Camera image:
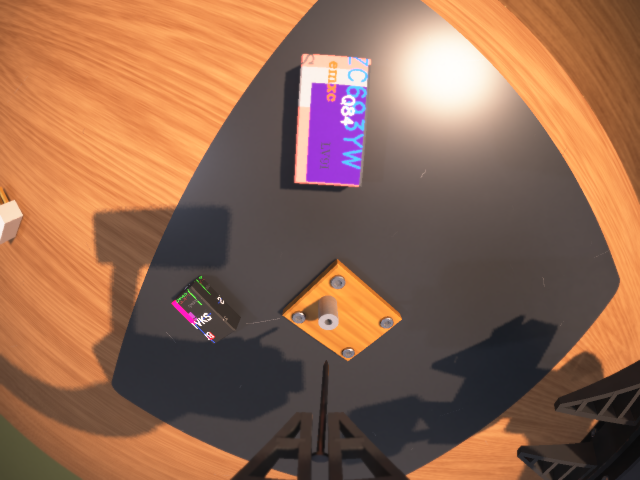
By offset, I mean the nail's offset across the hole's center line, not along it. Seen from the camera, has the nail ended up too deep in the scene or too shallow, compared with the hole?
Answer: Too deep

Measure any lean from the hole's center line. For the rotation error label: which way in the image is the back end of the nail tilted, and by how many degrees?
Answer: Left, 3°

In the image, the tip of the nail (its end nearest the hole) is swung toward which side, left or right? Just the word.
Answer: right

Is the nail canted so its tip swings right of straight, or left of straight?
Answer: Right

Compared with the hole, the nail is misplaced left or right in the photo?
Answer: Left
